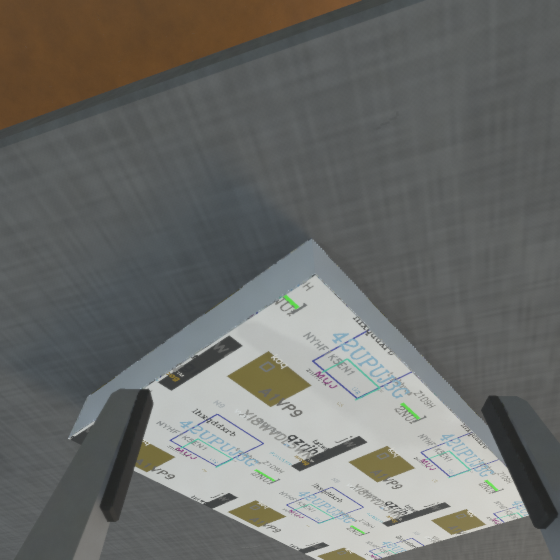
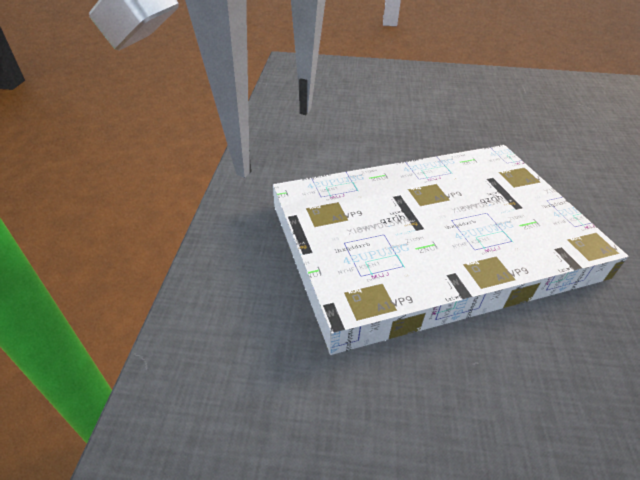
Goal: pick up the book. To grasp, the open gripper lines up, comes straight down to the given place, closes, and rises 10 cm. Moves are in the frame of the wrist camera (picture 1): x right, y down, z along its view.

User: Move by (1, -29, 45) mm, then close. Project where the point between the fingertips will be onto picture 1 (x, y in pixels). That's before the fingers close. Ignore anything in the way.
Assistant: (310, 272)

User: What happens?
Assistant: It slips out as the fingers close.

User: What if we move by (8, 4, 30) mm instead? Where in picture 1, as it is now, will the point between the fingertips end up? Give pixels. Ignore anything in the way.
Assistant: (334, 382)

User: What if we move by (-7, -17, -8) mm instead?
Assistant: (287, 328)

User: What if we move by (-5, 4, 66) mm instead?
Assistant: (288, 358)

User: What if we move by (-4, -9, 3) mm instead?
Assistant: (298, 356)
